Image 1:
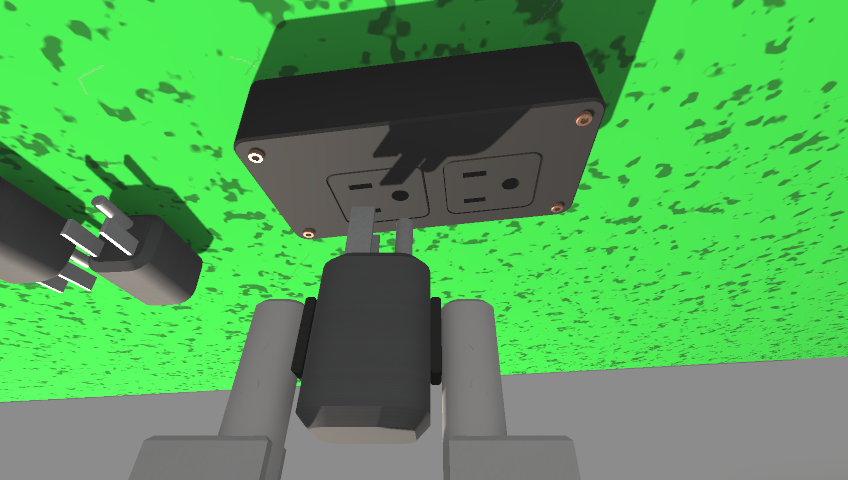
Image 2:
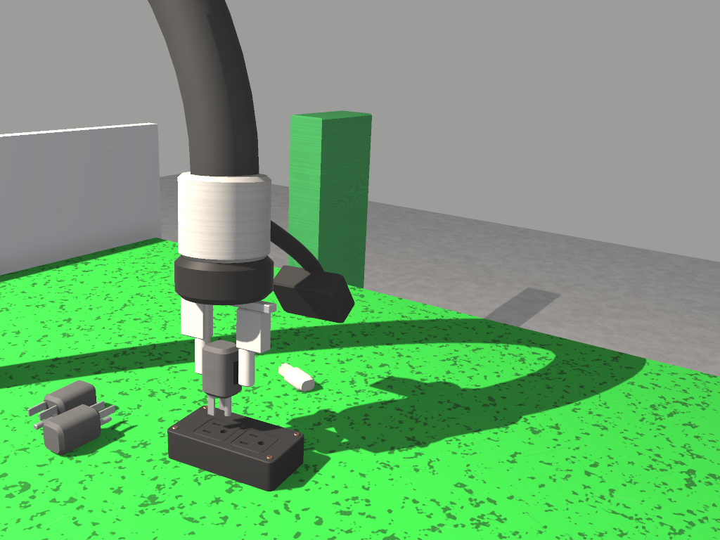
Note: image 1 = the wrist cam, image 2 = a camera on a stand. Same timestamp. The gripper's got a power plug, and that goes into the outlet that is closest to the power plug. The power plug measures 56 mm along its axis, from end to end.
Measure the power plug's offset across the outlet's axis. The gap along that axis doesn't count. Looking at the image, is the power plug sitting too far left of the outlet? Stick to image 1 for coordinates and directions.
No

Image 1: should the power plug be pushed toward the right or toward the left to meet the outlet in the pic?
toward the left

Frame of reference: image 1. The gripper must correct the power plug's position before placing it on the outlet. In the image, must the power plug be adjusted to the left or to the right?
To the left

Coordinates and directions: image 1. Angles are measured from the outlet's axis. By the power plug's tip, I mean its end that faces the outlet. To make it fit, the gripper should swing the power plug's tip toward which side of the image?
Left

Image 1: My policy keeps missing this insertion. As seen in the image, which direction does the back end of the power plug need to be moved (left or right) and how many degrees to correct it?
Right, 4 degrees

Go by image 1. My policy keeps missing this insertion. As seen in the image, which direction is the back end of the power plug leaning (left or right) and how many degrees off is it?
Left, 4 degrees

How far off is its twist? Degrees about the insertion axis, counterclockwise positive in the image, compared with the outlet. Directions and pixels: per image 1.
-6

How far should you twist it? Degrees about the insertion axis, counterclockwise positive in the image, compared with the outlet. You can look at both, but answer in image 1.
+6

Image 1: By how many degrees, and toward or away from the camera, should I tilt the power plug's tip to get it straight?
4 degrees, toward the camera.

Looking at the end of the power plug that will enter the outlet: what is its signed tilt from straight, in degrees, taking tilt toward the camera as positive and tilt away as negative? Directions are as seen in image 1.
-4°

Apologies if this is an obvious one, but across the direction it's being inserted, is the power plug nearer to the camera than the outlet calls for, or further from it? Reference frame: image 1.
nearer

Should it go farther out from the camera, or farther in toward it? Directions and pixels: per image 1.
Farther out from the camera, 4 mm.
